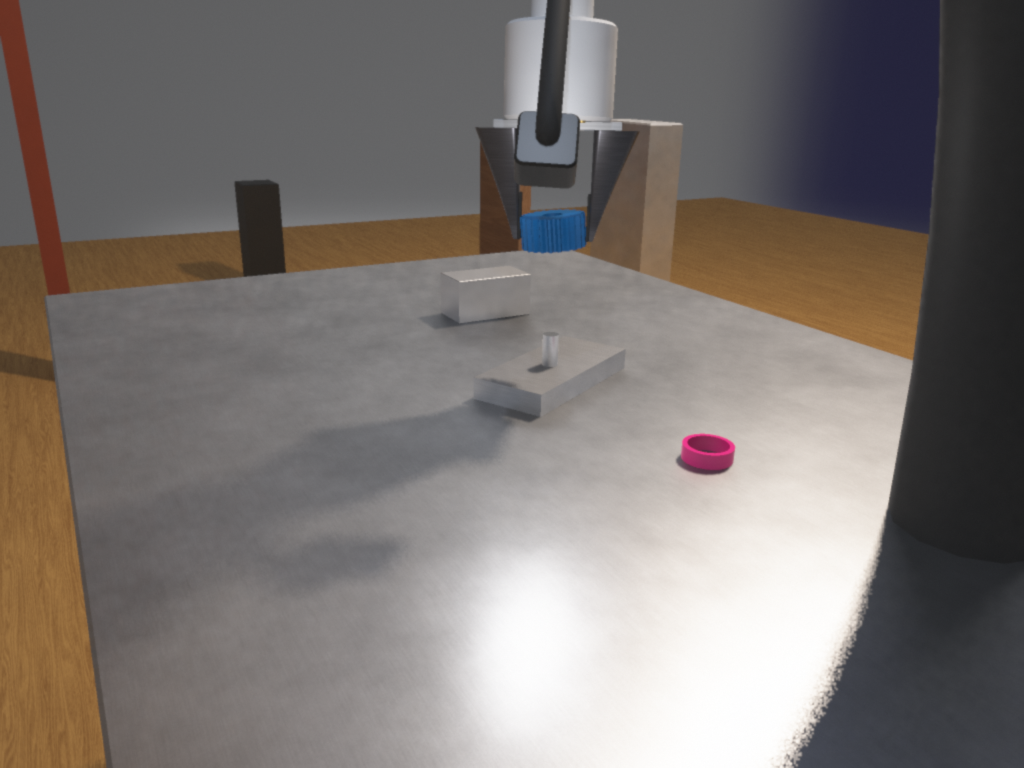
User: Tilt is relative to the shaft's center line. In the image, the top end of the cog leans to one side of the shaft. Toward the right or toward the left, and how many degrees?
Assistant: Toward the left, 5°
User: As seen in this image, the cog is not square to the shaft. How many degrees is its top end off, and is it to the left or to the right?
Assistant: 5 degrees, to the left
